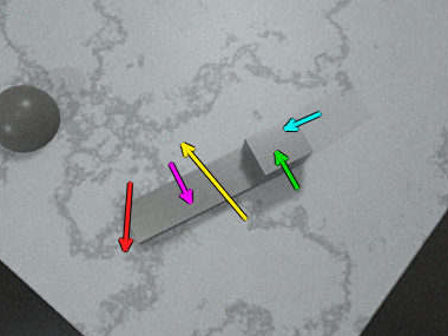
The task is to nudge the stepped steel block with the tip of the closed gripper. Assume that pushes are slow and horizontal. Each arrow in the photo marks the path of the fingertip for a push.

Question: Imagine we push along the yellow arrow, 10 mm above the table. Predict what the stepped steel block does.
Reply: It slides, and turns clockwise by about 45° (seen from above).
